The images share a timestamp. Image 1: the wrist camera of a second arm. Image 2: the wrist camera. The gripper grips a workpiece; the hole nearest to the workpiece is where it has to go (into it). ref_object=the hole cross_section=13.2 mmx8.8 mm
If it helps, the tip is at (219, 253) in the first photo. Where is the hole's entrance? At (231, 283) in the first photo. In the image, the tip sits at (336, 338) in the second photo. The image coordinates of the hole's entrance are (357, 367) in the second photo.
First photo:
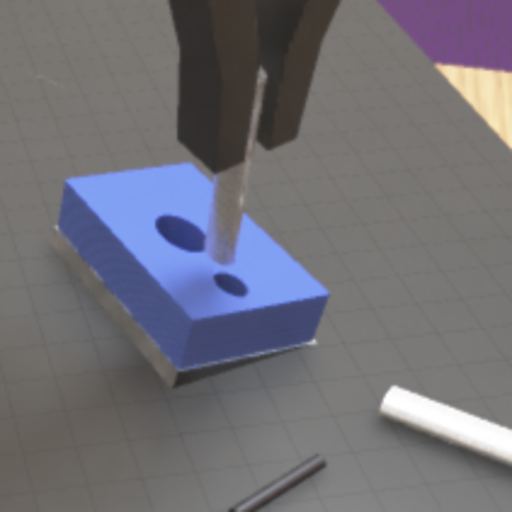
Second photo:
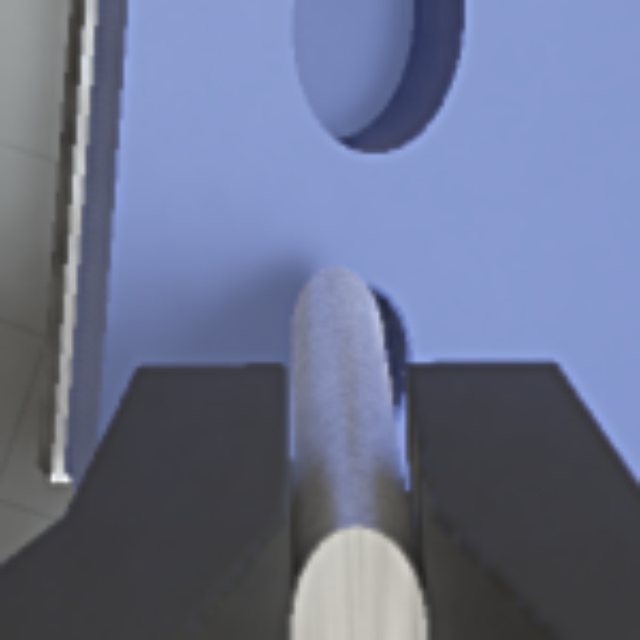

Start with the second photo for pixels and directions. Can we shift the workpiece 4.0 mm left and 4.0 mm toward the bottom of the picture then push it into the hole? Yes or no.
No. That move goes the wrong way. Swing the workpiece's back end 13.1 degrees right and 5.5 degrees toward the top of the picture, pivoting on its tip. Roll it 5.8 degrees clockwise, as seen from its back end. Move the workpiece 4.0 mm right and 4.0 mm toward the bottom of the picture. Then push it straight in.
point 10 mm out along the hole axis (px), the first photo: (239, 254)
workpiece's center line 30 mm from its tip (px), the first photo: (232, 170)
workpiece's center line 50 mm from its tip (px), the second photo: (354, 562)
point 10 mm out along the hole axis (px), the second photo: (390, 390)
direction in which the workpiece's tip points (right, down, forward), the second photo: [0.05, -0.02, 1.00]
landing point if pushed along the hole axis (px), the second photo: (310, 320)
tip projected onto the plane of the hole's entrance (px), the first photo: (212, 279)
